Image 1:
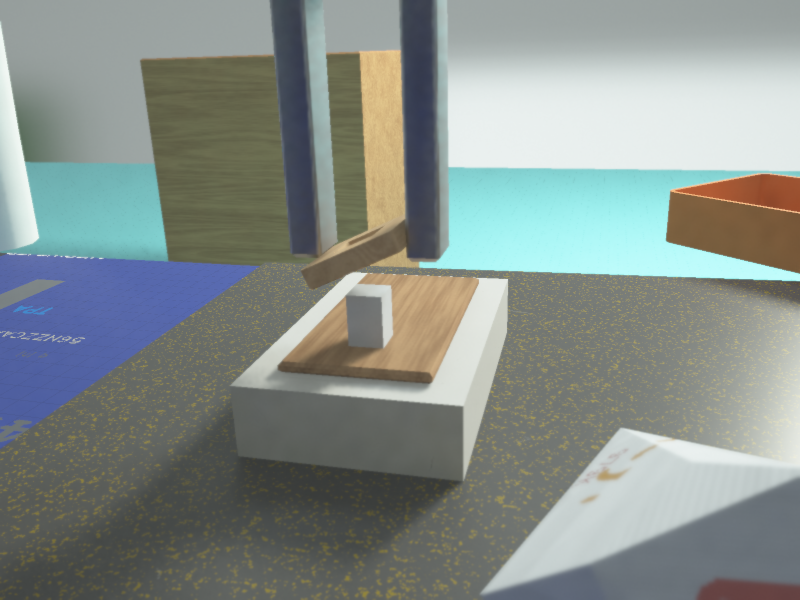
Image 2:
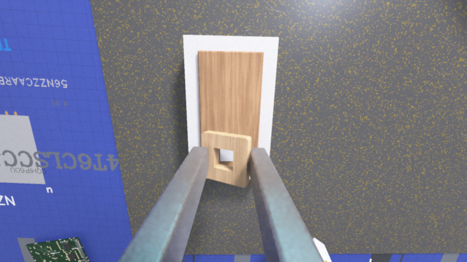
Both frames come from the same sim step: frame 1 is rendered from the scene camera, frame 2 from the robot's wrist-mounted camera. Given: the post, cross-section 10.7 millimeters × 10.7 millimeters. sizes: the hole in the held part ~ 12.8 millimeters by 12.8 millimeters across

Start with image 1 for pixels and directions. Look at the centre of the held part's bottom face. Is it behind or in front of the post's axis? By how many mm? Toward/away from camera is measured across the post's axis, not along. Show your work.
Image 1: leading end at [369, 258], post at [368, 290]
Image 2: leading end at [227, 156], post at [228, 153]
Let g be the gap along the axis, d the offset away from image 1's camera, and s the offset to the right in image 1
s ≈ 0.7 mm
In image 1 it looks 9.3 mm out along the axis: 0.95 g + 0.31 d = 9.3
In image 2 it looks 1.4 mm out along the axis: 0.37 g - 0.87 d - 0.32 s = 1.4
Solving: g = 9.1 mm, d = 2.0 mm
Answer: 2.0 mm behind
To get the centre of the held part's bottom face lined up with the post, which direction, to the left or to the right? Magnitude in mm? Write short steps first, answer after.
Leading end at [369, 258], post at [368, 290]
Gap along the axis ≈ 9.1 mm
Pushed straight on, it lands at [370, 288]
Its miss has a component of 2.3 px to the right
Scale that way ≈ 3.42 px/mm
Offset = 2.3 / 3.42 = 0.7 mm
Answer: 0.7 mm left
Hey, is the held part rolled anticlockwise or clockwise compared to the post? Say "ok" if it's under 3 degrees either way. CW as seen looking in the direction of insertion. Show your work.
Across its leading end, its midline runs from [326, 276] to [414, 238]
Matched to the post, that would run from [326, 276] to [414, 238]
So it's rolled about 0°
Answer: ok
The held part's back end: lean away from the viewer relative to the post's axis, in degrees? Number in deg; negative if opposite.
9
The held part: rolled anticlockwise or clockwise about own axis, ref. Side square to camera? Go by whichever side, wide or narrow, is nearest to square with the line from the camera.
clockwise
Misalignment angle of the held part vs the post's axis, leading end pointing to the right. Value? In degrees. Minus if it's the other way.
23
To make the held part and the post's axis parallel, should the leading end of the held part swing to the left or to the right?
left
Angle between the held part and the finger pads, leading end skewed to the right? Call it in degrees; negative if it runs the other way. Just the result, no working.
25
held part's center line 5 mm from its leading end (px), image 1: [361, 242]
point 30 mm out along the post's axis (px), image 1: [363, 187]
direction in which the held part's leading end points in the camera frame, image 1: [0.43, 0.88, 0.18]
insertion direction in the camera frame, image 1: [0.03, 0.94, 0.33]
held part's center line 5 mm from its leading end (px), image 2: [224, 158]
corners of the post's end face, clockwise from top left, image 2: [220, 146], [236, 146], [235, 161], [220, 160]
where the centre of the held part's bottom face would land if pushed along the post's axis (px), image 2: [228, 150]
